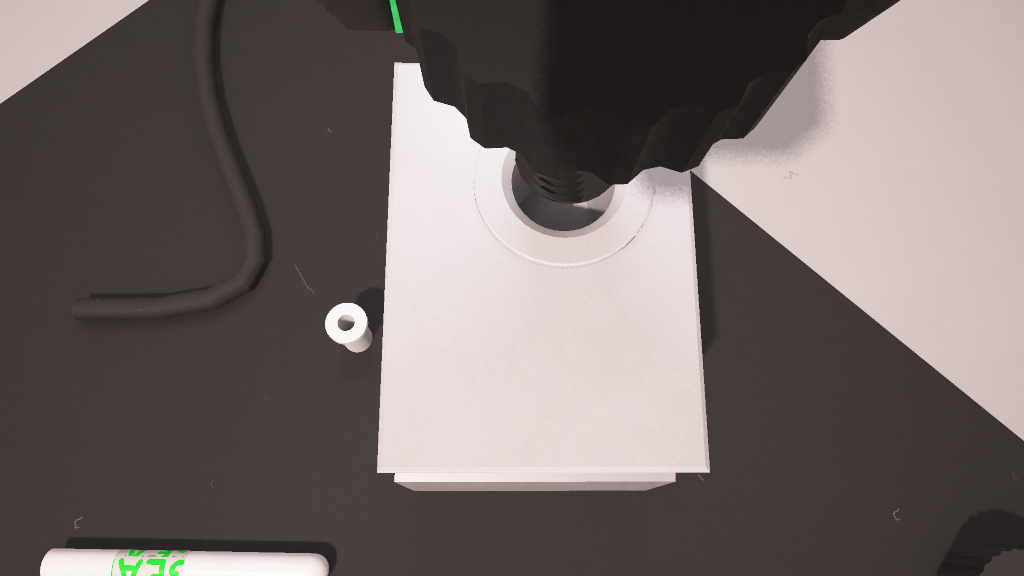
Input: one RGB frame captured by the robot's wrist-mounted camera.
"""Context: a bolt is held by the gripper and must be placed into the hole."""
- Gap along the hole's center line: 0.010 m
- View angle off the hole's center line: 23°
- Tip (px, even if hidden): (569, 155)
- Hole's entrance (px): (564, 177)
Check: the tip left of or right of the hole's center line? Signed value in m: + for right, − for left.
0.000
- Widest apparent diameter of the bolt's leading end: 100 px
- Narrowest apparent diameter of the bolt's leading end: 92 px
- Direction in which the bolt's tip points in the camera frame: [-0.01, 0.24, 0.97]
